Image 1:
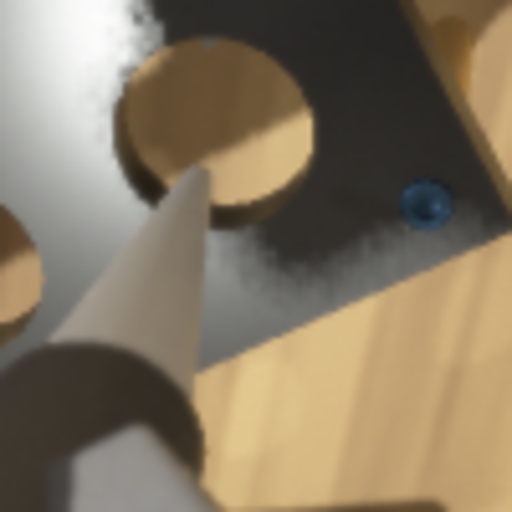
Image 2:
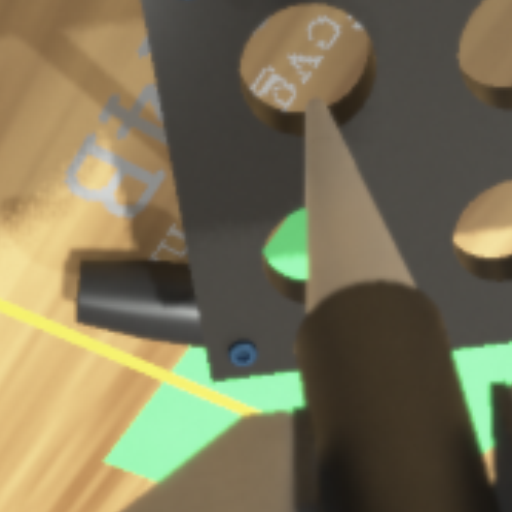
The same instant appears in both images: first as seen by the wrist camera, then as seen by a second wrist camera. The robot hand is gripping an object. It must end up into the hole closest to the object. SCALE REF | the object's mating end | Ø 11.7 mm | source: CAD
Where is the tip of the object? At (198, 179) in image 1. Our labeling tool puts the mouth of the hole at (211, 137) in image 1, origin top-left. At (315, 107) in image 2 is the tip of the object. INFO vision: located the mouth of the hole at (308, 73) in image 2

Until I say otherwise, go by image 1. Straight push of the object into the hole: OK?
Yes. It's lined up and straight, so guide it straight in.
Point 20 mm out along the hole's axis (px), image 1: (171, 234)
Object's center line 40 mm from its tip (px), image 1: (99, 424)
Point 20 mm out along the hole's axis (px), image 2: (329, 162)
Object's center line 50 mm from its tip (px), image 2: (383, 397)
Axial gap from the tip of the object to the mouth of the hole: 8.6 mm
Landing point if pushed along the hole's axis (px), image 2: (307, 71)
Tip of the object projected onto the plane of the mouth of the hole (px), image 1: (214, 139)
